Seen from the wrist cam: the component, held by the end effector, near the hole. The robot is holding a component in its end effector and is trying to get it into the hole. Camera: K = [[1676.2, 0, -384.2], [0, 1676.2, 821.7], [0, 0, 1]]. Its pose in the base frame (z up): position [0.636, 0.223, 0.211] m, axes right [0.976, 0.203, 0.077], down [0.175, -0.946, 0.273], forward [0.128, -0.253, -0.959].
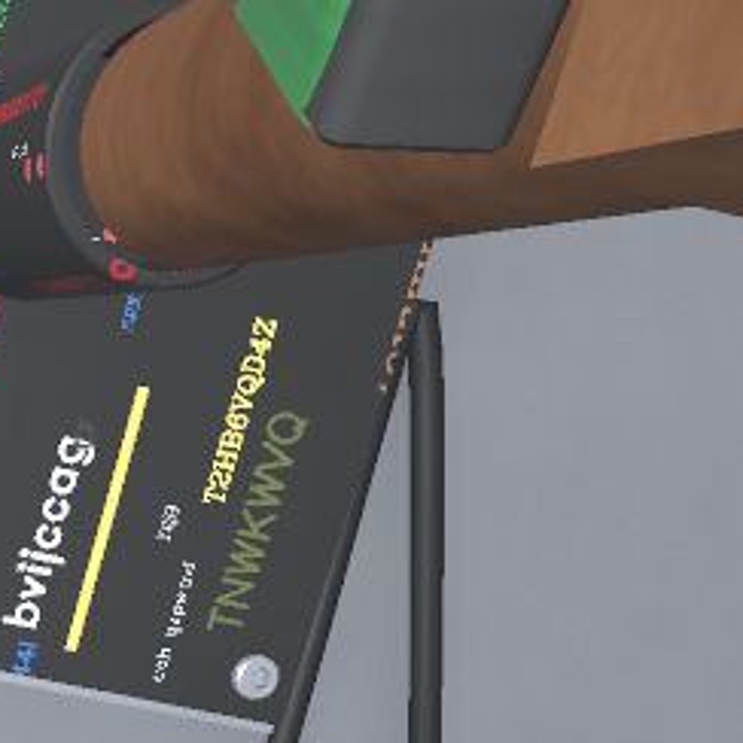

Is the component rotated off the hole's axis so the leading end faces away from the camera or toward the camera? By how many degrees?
Away, 3 deg
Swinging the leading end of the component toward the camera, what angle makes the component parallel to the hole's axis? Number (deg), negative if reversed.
3
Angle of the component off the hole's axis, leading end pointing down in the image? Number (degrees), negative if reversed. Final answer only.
1
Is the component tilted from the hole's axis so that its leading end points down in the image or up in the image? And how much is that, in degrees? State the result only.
Down, 1 deg
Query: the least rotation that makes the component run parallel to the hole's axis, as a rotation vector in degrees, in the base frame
[-1, 3, 0]
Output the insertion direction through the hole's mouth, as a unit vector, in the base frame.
[0.00, 0.00, -1.00]
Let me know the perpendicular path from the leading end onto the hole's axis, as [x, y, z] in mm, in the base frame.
[-0.1, 0.0, 0.0]
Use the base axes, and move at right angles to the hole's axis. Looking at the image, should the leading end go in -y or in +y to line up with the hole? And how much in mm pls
0.0 mm
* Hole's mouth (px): (181, 145)
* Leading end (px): (202, 139)
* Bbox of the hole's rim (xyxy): [63, 13, 299, 272]
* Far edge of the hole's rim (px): (298, 112)
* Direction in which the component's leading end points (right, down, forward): [-0.02, -0.27, 0.96]
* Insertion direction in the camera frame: [-0.08, -0.27, 0.96]
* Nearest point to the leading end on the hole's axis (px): (201, 139)
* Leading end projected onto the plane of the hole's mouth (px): (183, 145)
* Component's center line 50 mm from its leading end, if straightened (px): (549, 41)
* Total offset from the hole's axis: 0.1 mm
